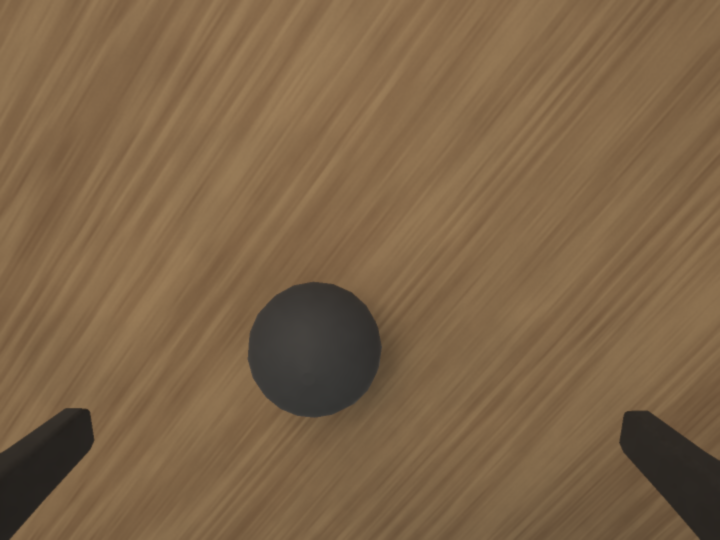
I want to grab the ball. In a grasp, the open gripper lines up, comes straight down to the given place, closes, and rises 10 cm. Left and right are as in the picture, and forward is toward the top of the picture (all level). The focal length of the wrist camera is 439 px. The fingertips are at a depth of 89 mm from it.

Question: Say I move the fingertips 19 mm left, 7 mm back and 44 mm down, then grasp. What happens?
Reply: It's held firmly, and lifts cleanly.

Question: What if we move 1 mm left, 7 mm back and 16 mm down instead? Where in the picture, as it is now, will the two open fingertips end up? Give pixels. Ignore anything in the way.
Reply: (133, 412) and (576, 414)
